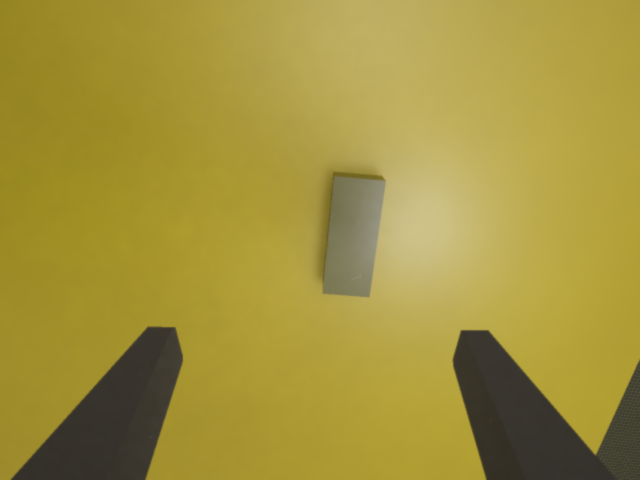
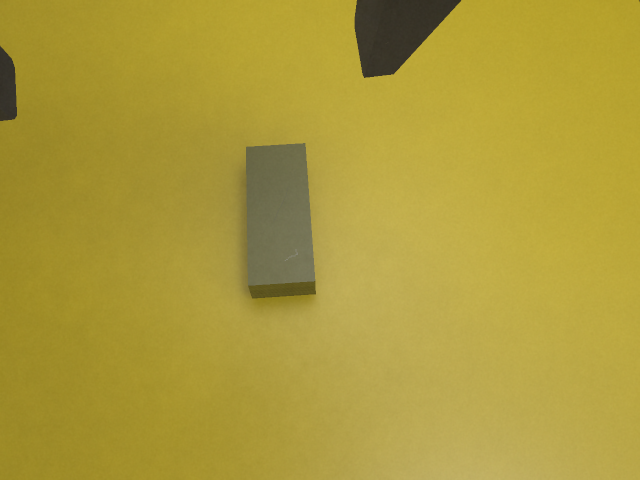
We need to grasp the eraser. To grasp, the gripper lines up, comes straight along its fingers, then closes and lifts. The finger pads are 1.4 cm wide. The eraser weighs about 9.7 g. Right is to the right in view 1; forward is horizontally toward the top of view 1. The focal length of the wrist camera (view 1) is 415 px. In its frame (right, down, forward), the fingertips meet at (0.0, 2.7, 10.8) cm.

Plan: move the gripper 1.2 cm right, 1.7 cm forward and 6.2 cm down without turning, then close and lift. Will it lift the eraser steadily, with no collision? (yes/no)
no

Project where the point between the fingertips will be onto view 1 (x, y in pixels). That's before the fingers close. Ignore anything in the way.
(350, 216)

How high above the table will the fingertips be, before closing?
2.0 cm

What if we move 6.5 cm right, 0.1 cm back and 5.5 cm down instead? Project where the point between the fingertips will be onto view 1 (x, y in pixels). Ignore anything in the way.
(486, 265)

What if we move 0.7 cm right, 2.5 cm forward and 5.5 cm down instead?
(337, 199)

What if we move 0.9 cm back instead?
(318, 373)

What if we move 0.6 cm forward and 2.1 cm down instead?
(318, 286)

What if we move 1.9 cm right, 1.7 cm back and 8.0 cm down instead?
(360, 275)

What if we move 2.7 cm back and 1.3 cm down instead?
(318, 394)
